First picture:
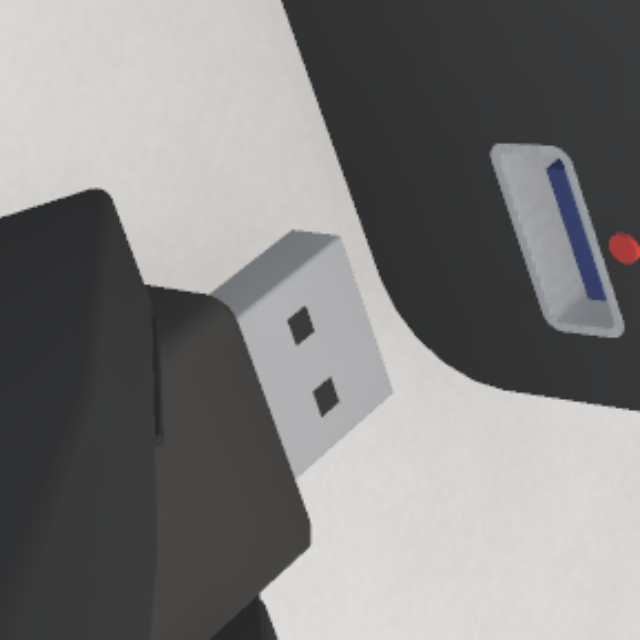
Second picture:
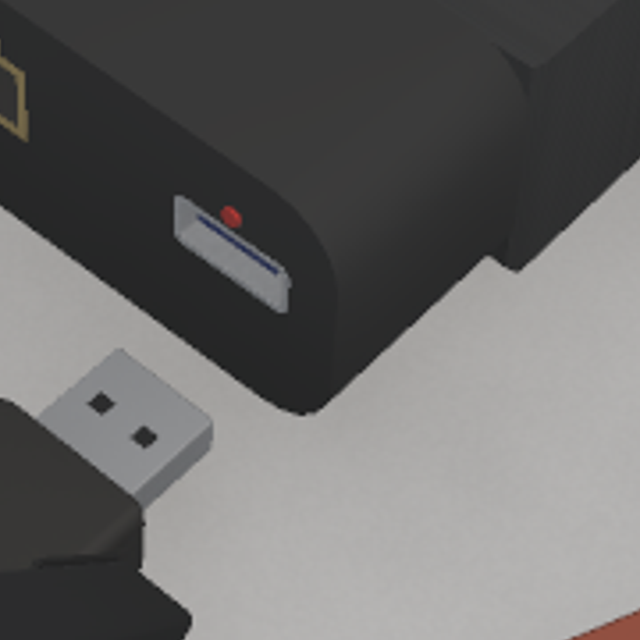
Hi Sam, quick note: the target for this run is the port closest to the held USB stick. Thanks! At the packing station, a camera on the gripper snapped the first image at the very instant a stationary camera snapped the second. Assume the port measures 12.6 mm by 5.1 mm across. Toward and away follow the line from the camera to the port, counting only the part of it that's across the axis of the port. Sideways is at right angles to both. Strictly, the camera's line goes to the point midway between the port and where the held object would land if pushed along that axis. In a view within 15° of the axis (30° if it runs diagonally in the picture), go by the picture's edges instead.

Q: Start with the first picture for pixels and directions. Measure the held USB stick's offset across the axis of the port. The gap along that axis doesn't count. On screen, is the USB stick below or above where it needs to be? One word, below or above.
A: above
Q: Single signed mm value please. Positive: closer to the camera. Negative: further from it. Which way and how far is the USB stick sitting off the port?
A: -9.9
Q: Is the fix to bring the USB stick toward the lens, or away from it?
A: Toward the lens, 9.9 mm.
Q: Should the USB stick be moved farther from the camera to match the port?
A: No
